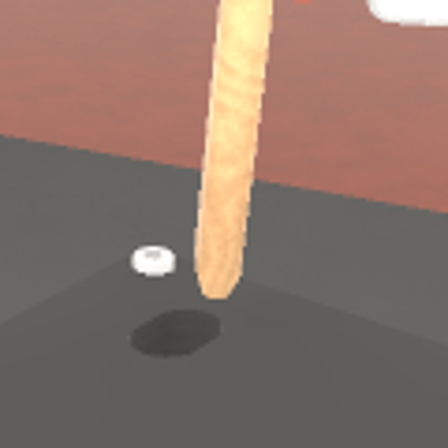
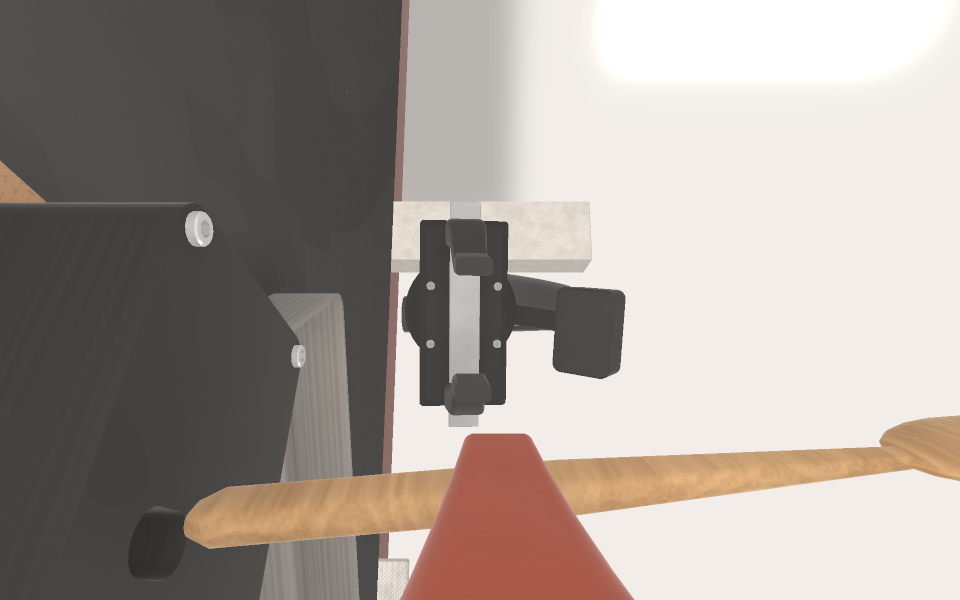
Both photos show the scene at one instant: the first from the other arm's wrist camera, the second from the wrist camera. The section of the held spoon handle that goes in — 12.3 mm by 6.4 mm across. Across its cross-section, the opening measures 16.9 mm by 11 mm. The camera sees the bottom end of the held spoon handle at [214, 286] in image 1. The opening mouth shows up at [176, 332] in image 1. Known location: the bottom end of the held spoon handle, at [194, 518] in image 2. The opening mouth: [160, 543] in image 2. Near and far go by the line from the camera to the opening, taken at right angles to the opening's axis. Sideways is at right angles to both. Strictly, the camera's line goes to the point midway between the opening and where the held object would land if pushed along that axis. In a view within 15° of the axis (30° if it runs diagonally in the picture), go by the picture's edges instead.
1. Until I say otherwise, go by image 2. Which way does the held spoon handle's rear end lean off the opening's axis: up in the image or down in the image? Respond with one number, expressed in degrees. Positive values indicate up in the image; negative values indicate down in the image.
5

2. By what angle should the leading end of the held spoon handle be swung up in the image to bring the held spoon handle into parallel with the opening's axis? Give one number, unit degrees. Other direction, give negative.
5

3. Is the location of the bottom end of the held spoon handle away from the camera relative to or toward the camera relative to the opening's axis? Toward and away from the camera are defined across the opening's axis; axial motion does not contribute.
toward

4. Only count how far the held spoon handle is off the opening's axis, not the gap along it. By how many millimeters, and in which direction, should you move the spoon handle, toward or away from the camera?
4 mm away from the camera

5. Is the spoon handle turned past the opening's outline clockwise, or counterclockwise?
counterclockwise

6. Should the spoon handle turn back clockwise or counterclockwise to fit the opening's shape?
clockwise

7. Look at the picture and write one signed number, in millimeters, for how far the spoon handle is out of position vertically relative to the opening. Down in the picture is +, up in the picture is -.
-4 mm

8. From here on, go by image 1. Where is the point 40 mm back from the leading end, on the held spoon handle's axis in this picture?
[243, 23]

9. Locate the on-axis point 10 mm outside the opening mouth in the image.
[178, 271]

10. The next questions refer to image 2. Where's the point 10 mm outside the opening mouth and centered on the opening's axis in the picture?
[219, 543]

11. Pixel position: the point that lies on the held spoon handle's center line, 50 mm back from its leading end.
[496, 492]

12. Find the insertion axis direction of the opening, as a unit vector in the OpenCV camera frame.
[-1.00, 0.00, 0.00]

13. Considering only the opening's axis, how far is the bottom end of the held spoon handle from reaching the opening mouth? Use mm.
7 mm

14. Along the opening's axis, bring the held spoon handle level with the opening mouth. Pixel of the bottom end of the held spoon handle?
[152, 518]

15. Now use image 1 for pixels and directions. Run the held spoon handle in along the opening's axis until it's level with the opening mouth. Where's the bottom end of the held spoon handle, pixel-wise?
[212, 329]
